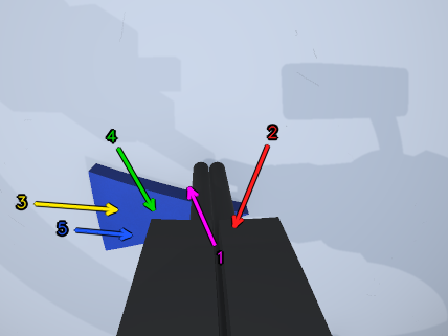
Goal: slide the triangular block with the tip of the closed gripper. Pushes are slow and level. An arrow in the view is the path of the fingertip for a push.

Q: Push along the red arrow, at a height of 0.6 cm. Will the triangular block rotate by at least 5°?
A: Yes.
